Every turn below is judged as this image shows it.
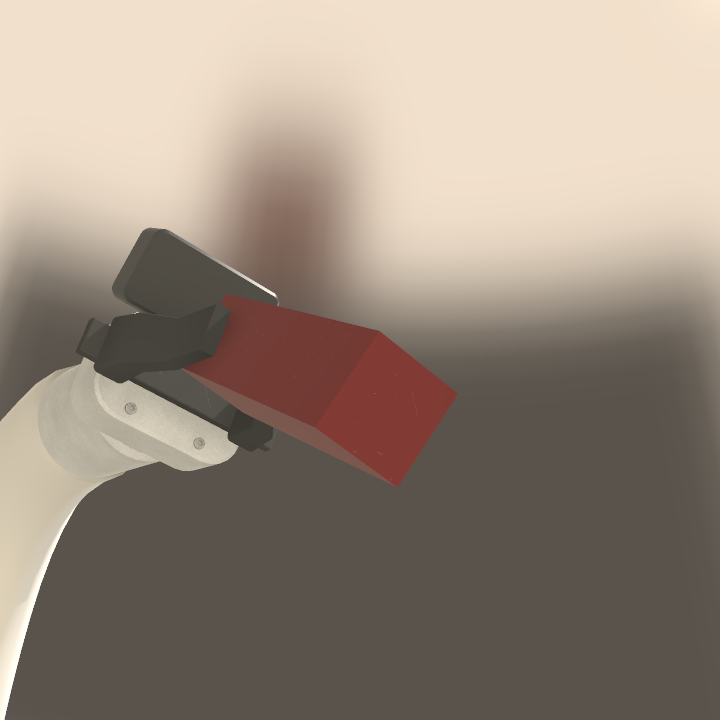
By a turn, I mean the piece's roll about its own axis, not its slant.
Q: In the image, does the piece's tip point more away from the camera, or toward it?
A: Toward
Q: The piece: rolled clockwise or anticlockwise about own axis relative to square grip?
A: Clockwise
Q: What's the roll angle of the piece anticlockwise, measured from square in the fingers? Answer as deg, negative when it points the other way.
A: -7
